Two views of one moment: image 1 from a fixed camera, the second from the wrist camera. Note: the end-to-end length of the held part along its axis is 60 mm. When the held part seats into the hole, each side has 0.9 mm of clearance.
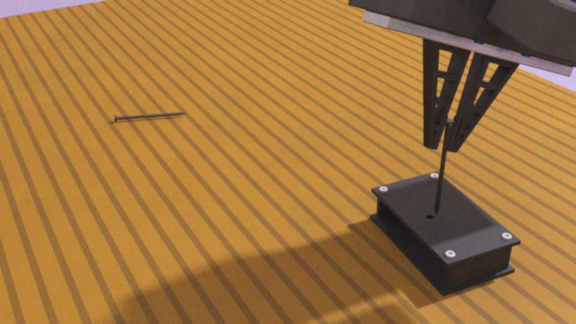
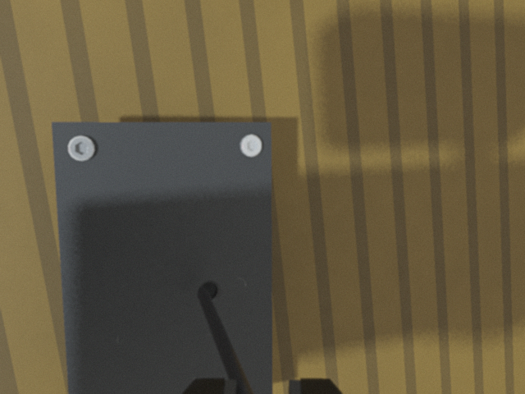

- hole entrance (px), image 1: x=430, y=216
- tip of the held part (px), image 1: x=435, y=215
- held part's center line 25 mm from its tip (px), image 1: x=441, y=177
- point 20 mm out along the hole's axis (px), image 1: x=433, y=188
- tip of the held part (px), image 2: x=200, y=287
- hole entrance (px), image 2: x=209, y=292
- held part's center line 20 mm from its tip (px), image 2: x=215, y=325
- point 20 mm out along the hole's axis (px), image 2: x=234, y=321
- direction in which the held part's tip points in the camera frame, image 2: [-0.28, -0.21, 0.94]
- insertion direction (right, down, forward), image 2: [-0.36, -0.12, 0.93]
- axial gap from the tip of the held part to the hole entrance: 1.3 mm
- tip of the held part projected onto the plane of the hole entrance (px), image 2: x=198, y=285
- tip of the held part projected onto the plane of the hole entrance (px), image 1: x=435, y=217
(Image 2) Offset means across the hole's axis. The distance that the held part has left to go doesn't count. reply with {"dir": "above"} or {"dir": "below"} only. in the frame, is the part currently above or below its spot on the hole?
{"dir": "above"}
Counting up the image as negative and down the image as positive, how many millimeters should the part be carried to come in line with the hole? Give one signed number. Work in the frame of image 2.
+1.9 mm
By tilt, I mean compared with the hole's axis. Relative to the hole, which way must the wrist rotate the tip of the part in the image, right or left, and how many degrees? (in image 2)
Left, 5 degrees
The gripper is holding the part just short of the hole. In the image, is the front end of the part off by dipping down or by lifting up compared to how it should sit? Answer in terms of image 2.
up
